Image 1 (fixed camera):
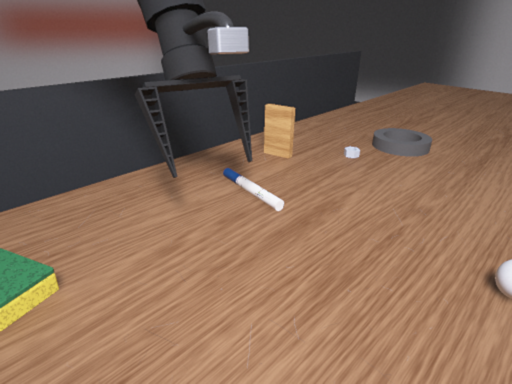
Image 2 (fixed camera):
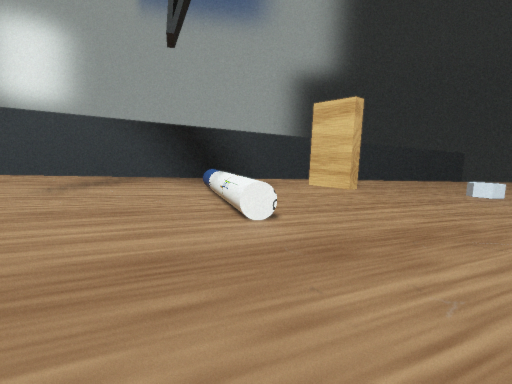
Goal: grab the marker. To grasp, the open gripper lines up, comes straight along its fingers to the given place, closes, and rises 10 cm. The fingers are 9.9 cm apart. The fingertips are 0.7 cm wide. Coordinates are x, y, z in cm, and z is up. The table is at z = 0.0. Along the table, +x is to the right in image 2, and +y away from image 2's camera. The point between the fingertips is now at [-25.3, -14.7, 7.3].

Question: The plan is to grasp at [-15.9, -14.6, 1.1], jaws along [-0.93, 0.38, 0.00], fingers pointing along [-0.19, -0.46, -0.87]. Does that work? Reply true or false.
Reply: false
